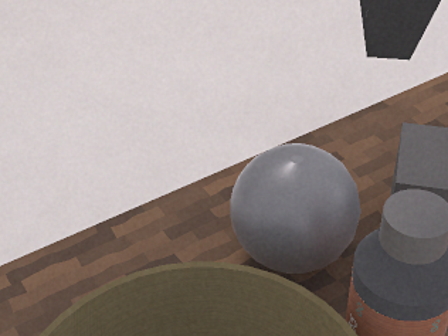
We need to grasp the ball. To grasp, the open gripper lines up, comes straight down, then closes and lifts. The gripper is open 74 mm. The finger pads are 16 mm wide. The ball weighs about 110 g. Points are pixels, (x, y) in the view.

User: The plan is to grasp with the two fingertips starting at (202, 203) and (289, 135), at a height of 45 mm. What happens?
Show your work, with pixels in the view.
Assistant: Way in: clear.
The fingers overlap it by 13 mm from their tips.
They only catch its edge, so the first finger pushes it aside.
Answer: A finger catches its edge, and pushes it aside.
